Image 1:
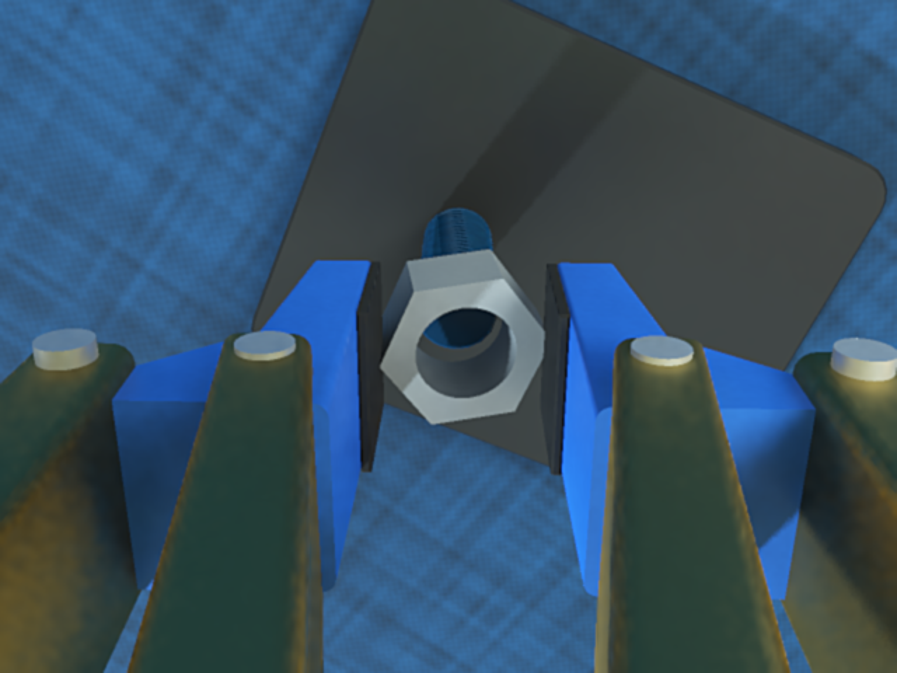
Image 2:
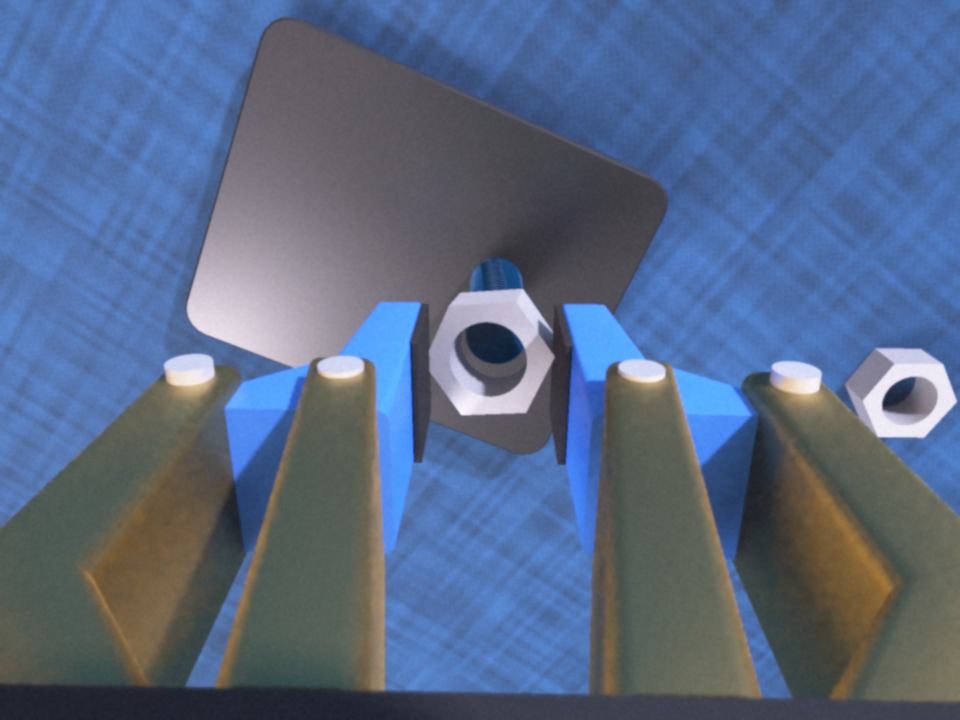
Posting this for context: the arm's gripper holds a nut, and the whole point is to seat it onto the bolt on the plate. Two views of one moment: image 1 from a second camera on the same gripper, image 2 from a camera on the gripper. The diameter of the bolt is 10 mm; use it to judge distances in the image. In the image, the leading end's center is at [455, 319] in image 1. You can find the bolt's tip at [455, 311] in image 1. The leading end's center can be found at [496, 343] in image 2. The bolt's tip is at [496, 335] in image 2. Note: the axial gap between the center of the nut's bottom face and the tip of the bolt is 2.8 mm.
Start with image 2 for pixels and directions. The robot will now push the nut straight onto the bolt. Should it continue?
No. Swing the nut's back end 8° right and 5° away from the camera, pivoting on its leading end. Then push it straight on.
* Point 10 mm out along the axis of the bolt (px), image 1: [454, 344]
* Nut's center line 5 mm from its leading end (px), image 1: [461, 339]
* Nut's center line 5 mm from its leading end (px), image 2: [491, 352]
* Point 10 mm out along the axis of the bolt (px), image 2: [496, 360]
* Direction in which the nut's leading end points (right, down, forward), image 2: [0.16, -0.30, 0.94]
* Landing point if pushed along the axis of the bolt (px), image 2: [496, 336]
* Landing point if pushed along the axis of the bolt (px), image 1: [455, 310]
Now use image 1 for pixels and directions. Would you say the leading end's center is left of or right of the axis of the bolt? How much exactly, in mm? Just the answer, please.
0 mm
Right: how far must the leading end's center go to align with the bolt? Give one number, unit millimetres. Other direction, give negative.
0
